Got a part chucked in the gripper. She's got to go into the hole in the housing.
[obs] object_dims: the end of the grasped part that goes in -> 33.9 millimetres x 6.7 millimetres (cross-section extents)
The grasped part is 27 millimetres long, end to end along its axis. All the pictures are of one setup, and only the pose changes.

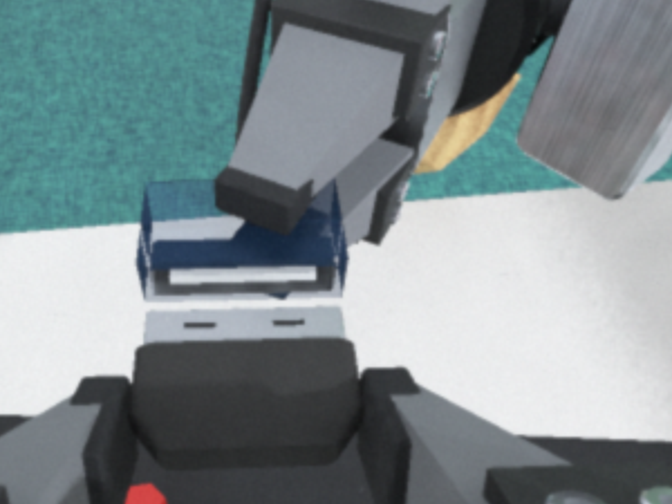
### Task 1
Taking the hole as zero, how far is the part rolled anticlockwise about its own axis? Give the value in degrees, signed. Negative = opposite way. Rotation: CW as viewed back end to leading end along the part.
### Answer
0
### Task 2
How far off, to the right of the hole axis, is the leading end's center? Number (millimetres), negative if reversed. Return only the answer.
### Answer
0.0
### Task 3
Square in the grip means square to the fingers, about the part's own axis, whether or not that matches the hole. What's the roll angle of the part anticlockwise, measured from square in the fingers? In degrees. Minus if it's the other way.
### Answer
0
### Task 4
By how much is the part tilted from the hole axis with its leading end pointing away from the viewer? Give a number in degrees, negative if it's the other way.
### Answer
0
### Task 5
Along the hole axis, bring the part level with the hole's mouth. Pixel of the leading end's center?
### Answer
(243, 281)
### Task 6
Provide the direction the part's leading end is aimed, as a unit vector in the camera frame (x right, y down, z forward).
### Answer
[-0.04, -0.80, 0.59]

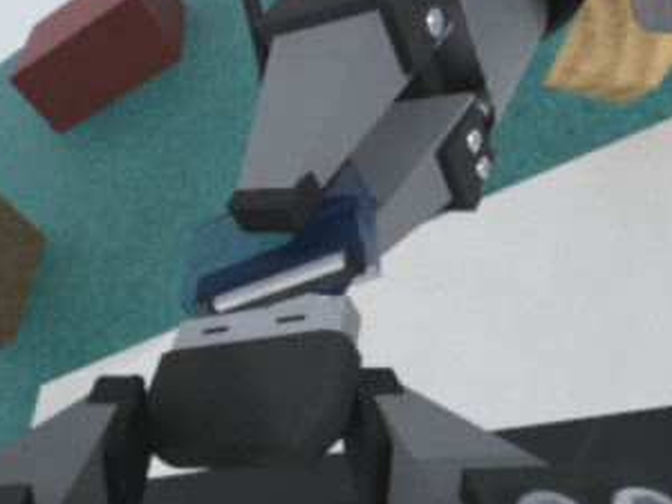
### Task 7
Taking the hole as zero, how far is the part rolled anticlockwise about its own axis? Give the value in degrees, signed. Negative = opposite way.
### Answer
-1
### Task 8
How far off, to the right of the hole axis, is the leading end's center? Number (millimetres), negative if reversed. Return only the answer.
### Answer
-1.5
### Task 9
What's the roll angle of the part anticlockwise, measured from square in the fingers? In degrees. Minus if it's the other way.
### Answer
29
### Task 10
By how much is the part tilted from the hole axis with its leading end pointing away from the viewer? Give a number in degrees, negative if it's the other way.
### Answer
-5
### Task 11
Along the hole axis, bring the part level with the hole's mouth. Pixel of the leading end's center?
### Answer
(268, 280)
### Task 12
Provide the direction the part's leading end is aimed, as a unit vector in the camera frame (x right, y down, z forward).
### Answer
[0.22, -0.80, 0.56]

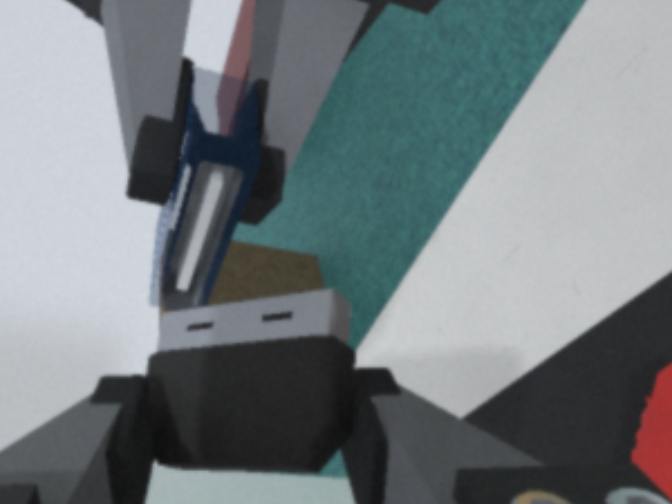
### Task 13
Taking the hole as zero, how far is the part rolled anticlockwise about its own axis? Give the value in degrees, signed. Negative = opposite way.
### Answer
-41
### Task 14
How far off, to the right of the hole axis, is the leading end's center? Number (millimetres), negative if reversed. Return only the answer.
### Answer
9.0
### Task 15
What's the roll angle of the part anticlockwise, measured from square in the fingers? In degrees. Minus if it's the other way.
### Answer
32
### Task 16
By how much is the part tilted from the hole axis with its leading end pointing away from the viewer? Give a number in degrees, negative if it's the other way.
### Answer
-19
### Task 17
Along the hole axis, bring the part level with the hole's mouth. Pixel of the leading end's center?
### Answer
(248, 255)
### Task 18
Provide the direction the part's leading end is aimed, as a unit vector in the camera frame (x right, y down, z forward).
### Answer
[0.09, -0.95, 0.31]

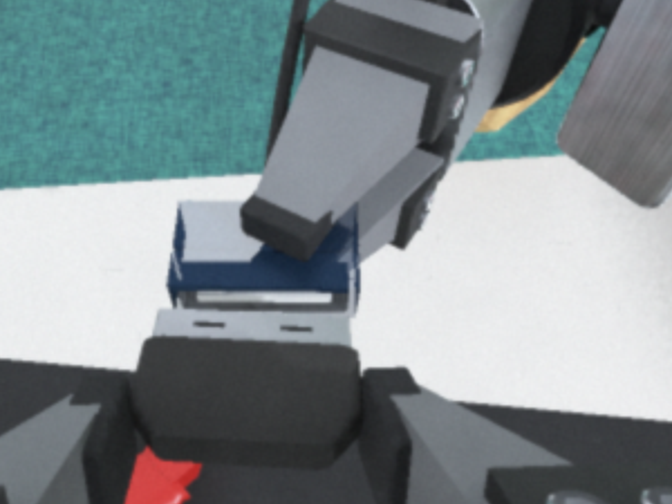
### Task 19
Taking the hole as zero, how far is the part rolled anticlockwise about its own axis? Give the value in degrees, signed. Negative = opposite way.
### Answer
-3
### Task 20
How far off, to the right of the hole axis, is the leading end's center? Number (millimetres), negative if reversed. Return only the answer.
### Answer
-1.7
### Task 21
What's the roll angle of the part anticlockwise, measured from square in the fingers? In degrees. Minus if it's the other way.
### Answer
-1
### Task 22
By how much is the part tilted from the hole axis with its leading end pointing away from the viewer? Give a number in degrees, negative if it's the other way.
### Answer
12
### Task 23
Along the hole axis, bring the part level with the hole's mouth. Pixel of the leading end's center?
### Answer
(256, 273)
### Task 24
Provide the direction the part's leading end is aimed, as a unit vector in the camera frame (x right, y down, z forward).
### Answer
[0.05, -0.74, 0.67]

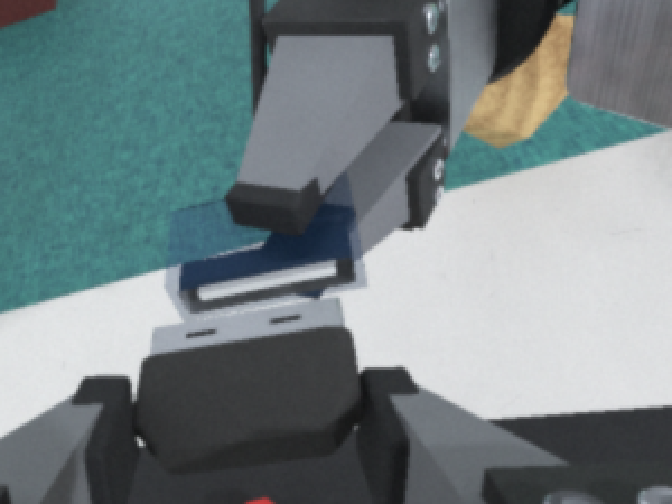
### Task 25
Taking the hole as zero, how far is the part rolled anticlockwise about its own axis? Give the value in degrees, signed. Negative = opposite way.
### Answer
-1
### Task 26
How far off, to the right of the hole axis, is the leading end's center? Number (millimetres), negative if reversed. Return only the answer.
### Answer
-3.6
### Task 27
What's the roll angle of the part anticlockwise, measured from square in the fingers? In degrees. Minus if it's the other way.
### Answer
14
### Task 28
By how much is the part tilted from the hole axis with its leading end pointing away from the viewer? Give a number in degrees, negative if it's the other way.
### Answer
3
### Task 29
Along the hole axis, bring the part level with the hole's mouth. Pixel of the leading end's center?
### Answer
(247, 279)
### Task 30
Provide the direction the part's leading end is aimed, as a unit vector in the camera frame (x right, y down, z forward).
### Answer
[0.00, -0.75, 0.66]
